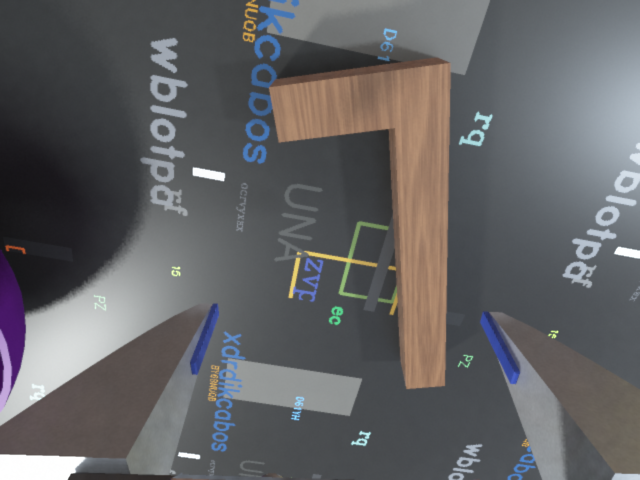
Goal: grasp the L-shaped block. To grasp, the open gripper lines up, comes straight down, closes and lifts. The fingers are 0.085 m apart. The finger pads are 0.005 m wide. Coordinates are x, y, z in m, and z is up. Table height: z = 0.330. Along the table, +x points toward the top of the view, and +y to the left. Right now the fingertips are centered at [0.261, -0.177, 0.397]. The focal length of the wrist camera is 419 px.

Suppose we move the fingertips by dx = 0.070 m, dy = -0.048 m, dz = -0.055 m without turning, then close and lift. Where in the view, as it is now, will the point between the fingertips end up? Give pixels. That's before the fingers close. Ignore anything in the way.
[483, 60]

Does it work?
No

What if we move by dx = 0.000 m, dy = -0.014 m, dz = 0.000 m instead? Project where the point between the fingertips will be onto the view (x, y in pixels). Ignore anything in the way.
[393, 312]

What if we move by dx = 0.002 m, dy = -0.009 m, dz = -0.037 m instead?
[367, 249]
